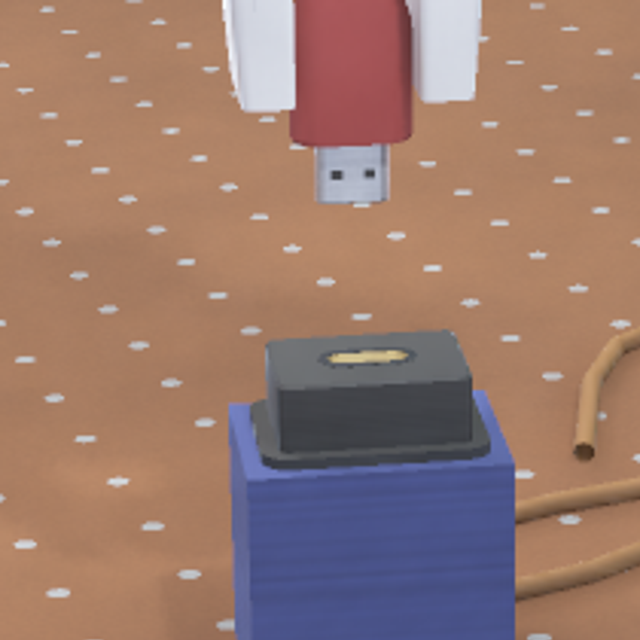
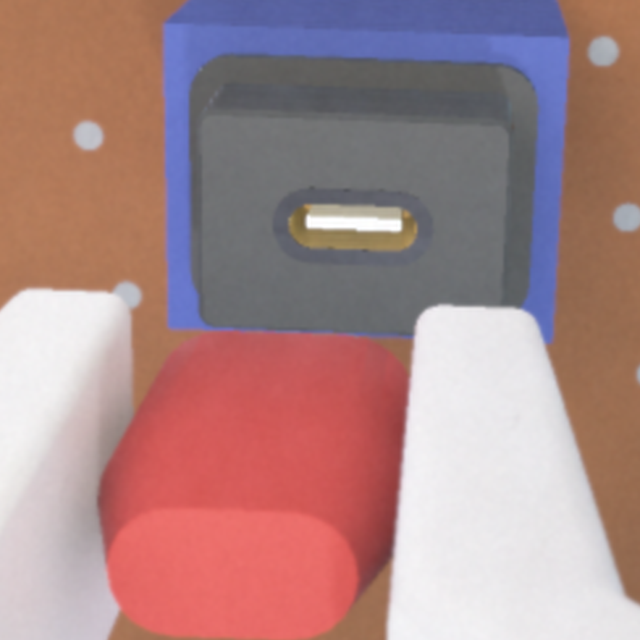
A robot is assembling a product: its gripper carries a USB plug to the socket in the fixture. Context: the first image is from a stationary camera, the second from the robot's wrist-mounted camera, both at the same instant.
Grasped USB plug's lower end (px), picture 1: x=352, y=201
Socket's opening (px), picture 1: x=367, y=357
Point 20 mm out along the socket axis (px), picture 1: x=364, y=188
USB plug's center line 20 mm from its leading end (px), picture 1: x=349, y=22
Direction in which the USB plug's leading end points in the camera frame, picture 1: [0.03, 0.93, 0.38]
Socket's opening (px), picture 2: x=353, y=227
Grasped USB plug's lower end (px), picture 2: x=300, y=351
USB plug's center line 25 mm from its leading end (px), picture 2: x=235, y=563
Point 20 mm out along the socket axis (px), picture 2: x=324, y=343
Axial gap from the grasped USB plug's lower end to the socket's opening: 18.9 mm
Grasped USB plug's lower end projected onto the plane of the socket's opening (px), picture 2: x=331, y=240
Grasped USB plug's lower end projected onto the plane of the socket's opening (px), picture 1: x=355, y=361
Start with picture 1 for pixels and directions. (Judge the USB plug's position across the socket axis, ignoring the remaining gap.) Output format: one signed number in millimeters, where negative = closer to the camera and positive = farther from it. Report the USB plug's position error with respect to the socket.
-1.2
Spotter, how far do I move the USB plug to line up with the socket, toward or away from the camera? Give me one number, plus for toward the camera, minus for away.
-1.2 mm
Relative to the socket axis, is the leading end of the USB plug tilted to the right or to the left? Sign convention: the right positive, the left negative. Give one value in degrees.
0
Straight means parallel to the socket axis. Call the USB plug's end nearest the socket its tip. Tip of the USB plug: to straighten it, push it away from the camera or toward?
Away
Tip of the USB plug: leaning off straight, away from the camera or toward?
Toward
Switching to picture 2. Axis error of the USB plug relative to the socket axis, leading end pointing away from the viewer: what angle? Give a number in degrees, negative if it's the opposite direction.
4
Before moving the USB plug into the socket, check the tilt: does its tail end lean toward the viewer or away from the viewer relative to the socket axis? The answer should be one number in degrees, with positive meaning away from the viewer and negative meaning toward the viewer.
-4
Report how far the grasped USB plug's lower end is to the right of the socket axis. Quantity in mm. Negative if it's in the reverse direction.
-1.3
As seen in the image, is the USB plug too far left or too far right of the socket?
Too far left
